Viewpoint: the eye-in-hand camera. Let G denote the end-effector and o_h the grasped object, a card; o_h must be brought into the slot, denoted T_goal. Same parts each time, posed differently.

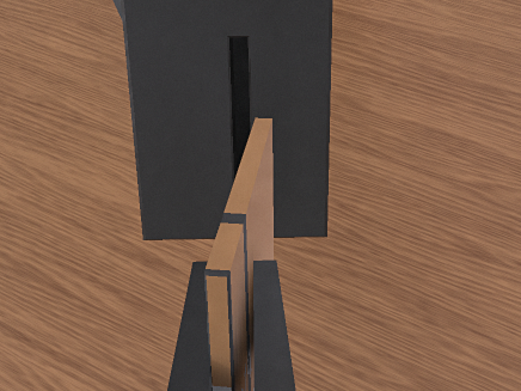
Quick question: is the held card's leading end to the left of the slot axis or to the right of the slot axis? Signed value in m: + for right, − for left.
0.0032

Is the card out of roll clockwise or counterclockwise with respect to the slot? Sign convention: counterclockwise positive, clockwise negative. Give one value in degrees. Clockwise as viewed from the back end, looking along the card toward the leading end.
0.0

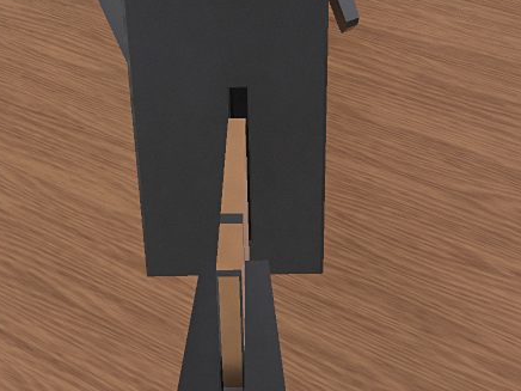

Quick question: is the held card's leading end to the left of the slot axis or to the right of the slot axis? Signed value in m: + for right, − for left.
0.0000

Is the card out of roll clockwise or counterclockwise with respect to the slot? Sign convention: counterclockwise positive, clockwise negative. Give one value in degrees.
0.0

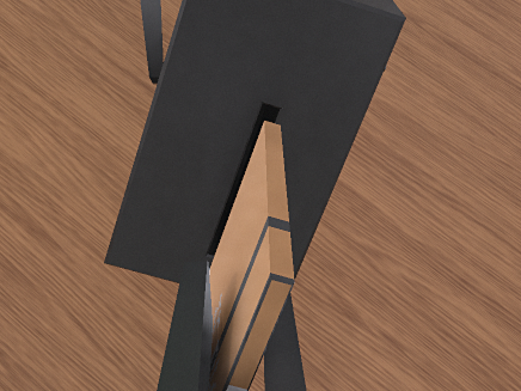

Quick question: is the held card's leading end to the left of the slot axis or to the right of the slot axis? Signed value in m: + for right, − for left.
0.0001

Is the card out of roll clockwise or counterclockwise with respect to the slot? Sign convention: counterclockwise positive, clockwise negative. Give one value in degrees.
0.0

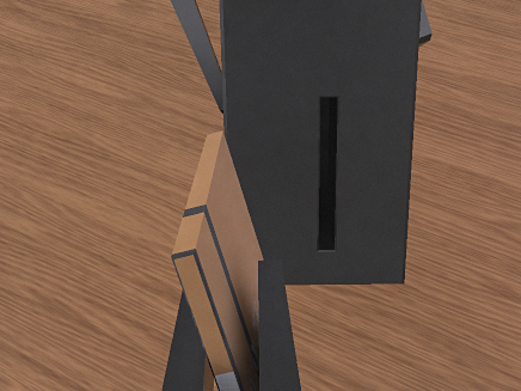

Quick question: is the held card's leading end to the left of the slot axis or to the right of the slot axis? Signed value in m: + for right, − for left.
-0.0122

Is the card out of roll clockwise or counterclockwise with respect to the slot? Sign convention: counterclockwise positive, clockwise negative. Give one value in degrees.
15.1

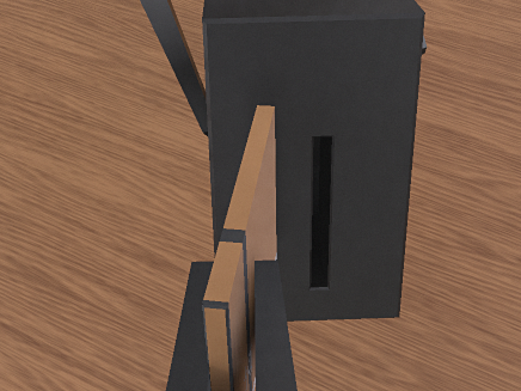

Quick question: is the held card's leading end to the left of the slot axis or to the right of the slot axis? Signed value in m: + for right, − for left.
-0.0063

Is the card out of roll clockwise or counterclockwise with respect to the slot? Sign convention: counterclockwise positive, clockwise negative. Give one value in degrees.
0.0

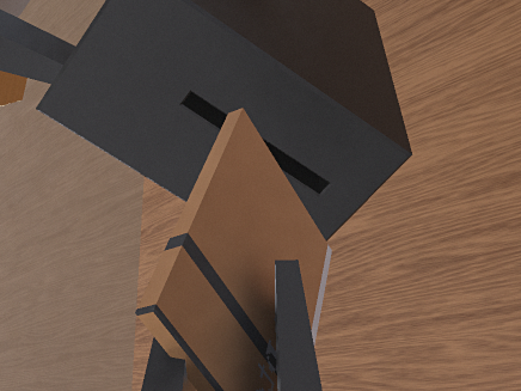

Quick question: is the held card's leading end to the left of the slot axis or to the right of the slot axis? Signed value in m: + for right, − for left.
0.0039

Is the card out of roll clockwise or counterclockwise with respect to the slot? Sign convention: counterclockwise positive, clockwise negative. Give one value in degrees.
-25.2

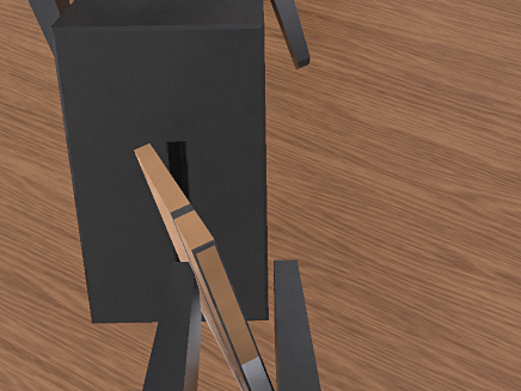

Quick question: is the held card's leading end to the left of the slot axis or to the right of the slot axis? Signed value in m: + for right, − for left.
-0.0007

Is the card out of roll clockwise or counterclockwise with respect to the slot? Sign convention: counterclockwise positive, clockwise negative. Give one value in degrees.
16.5

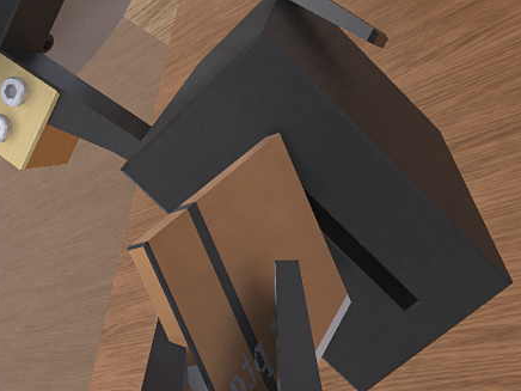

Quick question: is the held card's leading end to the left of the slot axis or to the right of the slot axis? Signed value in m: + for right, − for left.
-0.0052

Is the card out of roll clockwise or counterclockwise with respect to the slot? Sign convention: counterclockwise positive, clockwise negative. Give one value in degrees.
-20.1
